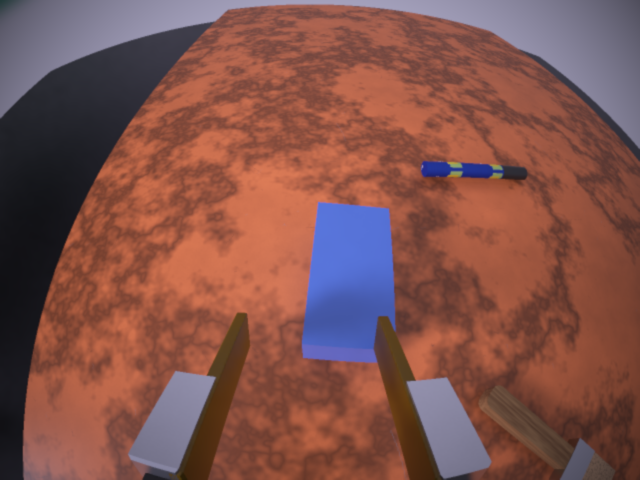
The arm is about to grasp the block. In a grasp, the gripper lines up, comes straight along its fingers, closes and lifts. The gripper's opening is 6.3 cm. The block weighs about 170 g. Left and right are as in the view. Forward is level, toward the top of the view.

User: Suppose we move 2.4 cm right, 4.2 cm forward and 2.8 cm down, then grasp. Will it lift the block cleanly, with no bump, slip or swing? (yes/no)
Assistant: yes

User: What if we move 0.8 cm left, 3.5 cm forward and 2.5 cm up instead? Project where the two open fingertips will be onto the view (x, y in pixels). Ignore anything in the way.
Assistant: [232, 242] and [362, 246]

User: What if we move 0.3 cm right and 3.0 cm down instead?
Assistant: [263, 344] and [370, 346]

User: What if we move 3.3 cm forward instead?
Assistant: [255, 271] and [370, 274]

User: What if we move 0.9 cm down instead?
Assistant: [252, 334] and [371, 337]
